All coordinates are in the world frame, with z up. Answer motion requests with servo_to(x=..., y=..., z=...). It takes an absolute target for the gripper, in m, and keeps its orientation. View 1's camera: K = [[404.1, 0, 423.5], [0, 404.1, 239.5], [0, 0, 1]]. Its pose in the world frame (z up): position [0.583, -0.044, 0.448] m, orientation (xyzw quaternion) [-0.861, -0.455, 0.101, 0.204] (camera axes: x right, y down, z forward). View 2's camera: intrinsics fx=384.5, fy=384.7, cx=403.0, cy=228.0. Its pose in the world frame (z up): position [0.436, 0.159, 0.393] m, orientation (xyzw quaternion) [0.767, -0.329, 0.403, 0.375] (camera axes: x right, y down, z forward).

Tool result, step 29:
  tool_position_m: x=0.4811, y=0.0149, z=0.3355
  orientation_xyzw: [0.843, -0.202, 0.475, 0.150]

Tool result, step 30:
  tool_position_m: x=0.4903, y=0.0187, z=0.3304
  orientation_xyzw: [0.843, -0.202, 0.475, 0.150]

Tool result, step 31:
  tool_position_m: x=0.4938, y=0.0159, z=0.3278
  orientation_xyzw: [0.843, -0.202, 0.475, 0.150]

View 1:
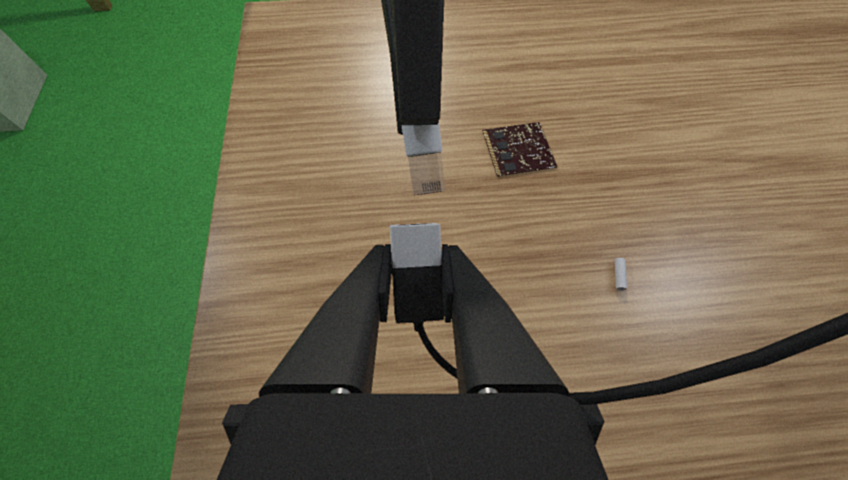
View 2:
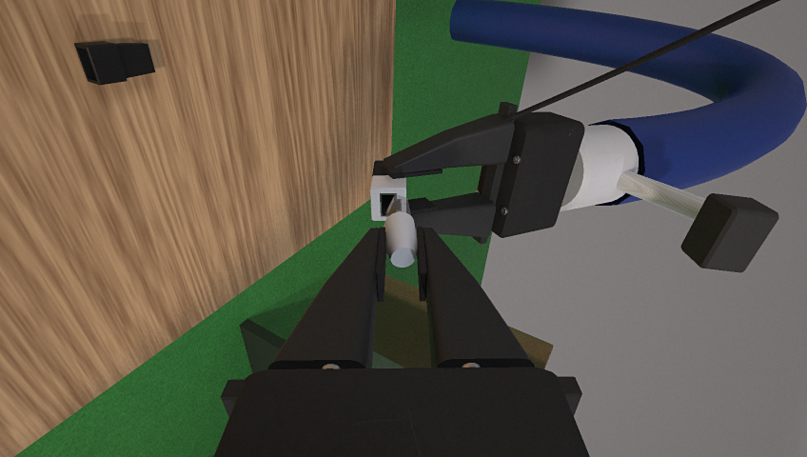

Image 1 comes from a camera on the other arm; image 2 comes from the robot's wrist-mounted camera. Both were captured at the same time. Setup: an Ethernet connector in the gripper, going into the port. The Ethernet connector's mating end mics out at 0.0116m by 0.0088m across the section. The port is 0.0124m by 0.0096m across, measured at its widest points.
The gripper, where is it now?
x=0.4938, y=0.0159, z=0.3278
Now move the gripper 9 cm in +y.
servo_to(x=0.4938, y=0.1059, z=0.3278)
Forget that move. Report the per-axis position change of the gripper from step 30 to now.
x=0.0035, y=-0.0028, z=-0.0026
